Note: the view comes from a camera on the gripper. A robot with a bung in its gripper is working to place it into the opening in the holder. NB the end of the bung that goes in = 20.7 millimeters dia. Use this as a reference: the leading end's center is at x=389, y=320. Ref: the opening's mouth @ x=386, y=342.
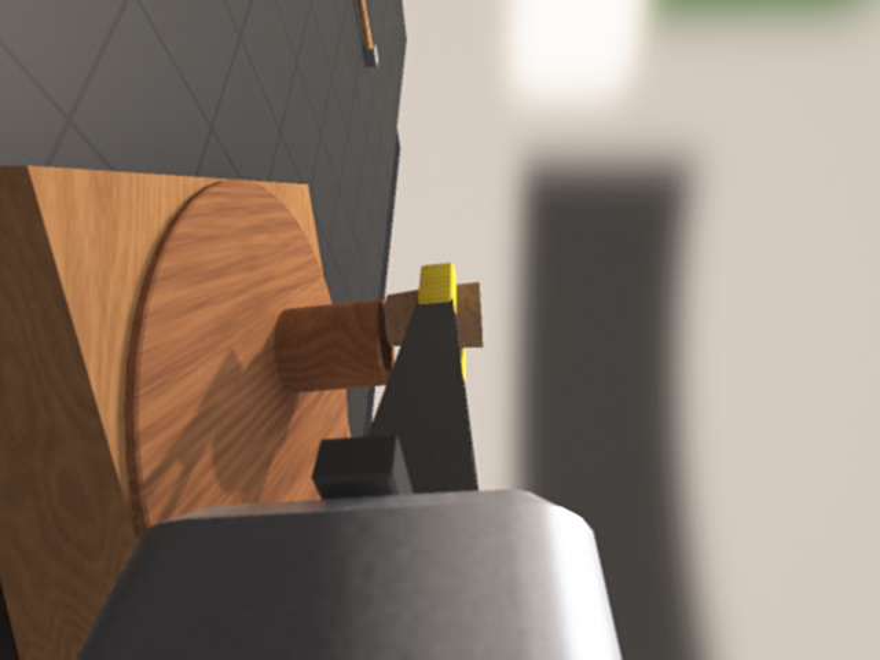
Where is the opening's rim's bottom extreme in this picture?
x=389, y=373
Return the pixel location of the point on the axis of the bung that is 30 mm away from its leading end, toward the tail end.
x=479, y=315
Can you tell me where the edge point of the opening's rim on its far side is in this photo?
x=392, y=340
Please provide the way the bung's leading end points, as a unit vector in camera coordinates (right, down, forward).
[-1.00, 0.06, 0.07]
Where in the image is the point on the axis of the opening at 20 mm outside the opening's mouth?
x=444, y=336
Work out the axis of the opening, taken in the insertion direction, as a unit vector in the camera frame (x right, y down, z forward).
[-0.99, 0.09, 0.09]
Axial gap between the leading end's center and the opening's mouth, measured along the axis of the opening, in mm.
2.4 mm
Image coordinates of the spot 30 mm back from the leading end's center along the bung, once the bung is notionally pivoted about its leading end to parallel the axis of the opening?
x=479, y=311
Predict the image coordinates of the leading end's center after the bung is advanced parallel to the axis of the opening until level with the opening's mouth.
x=382, y=320
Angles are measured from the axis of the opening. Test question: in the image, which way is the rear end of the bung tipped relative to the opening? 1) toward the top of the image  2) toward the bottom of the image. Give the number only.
2
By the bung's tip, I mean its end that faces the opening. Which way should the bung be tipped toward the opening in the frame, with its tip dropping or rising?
dropping
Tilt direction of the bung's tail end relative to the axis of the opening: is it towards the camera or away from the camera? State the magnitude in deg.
away, 1°
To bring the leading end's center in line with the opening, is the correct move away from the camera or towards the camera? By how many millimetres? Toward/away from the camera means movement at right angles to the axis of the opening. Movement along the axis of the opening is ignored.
Hard to tell from this view: somewhere between 6.0 mm towards and 5.0 mm away. A closer look or another angle would help.
